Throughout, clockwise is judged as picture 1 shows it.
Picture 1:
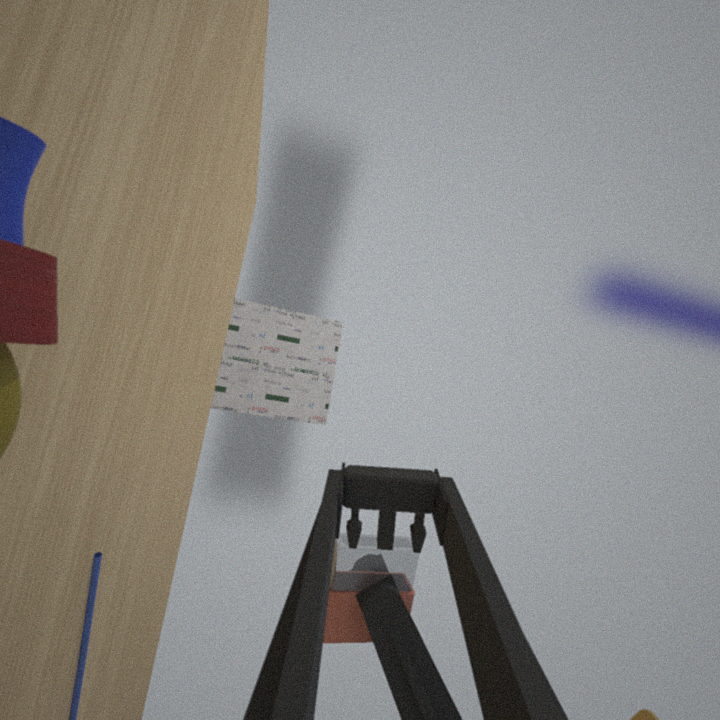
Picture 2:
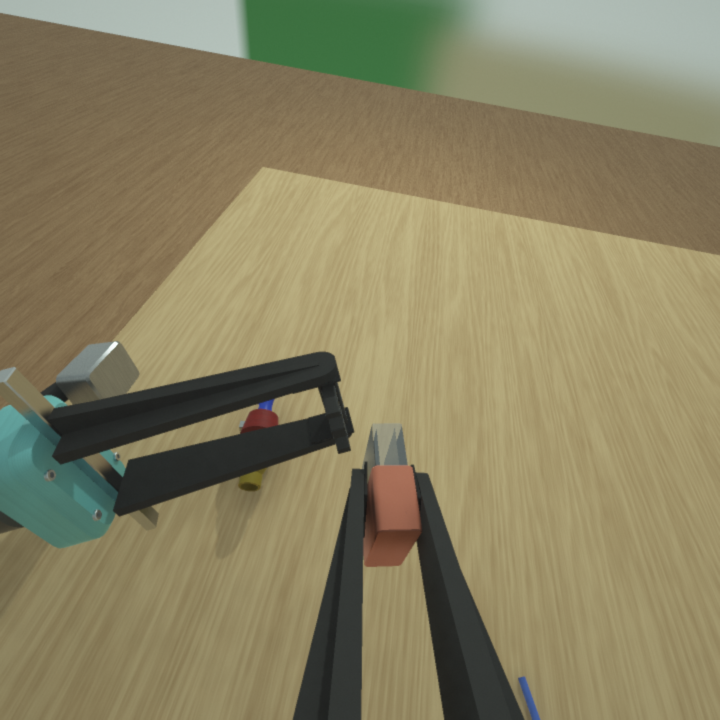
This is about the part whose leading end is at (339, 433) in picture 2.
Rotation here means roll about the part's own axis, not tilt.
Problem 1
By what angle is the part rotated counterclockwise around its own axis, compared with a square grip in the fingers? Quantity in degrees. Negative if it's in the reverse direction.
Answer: 0.0
